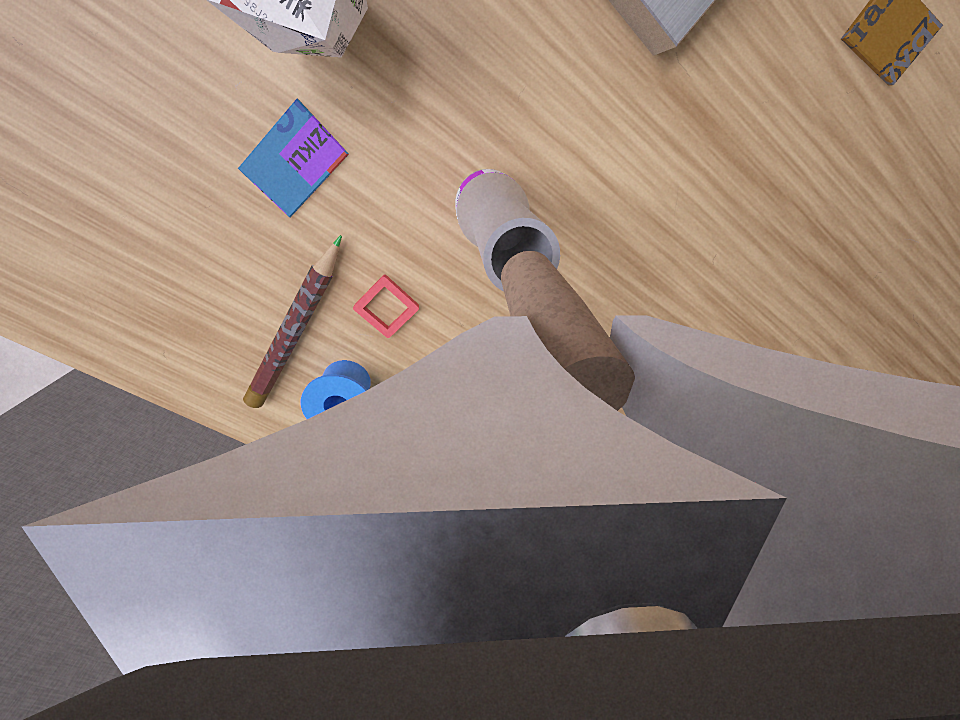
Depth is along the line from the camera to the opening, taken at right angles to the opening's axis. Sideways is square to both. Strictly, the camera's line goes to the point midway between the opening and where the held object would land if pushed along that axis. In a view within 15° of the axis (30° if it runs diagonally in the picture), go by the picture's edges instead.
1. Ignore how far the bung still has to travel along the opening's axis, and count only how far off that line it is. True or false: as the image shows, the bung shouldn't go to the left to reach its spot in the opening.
True

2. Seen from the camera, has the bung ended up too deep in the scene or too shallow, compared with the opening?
Too deep

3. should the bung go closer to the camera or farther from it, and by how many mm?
closer to the camera, 2 mm

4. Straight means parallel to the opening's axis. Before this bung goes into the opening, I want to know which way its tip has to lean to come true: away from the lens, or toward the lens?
Away from the lens

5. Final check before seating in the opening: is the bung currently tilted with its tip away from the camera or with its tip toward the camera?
It is tilted with its tip 13° toward the camera.

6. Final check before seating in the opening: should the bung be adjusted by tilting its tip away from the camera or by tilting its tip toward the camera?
It should be adjusted by tilting its tip 13° away from the camera.
